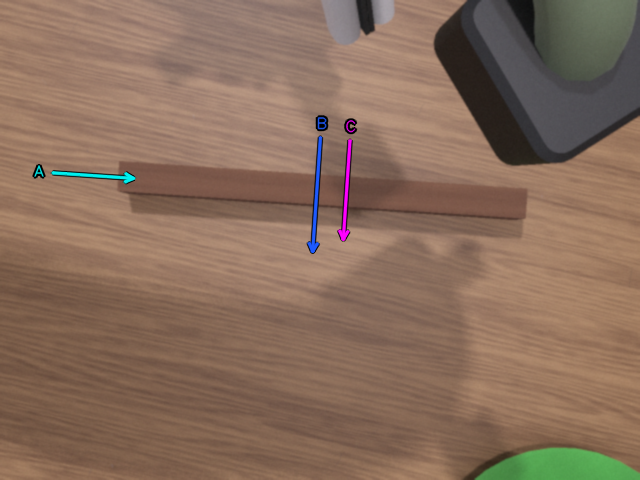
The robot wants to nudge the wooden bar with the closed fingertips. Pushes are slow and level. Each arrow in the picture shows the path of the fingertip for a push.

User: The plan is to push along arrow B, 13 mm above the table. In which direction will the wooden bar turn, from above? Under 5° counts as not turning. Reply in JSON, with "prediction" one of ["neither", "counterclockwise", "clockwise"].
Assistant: {"prediction": "counterclockwise"}
